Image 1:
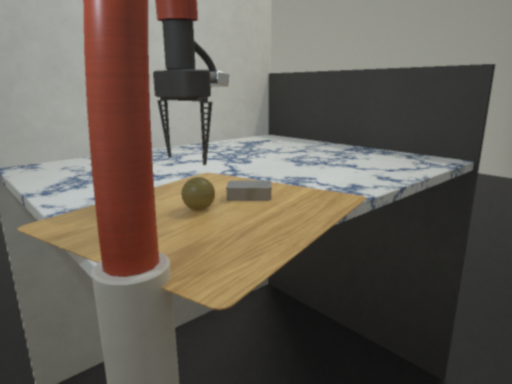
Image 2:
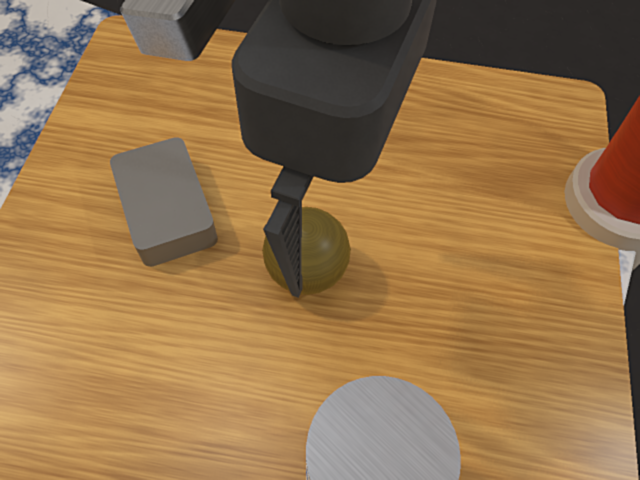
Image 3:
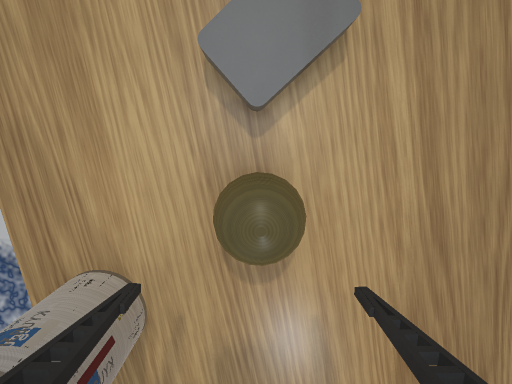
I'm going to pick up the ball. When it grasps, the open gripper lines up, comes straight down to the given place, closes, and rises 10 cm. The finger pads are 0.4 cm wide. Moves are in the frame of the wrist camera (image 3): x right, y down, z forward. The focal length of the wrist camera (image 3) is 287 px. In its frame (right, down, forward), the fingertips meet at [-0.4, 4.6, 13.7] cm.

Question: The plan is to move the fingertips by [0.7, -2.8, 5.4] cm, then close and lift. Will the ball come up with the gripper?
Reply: Yes

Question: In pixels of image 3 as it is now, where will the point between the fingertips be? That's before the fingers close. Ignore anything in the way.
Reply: [261, 219]

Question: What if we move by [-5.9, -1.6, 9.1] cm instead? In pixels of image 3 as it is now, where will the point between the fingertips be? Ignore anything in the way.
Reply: [176, 229]

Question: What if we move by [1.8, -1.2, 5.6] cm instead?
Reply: [277, 243]
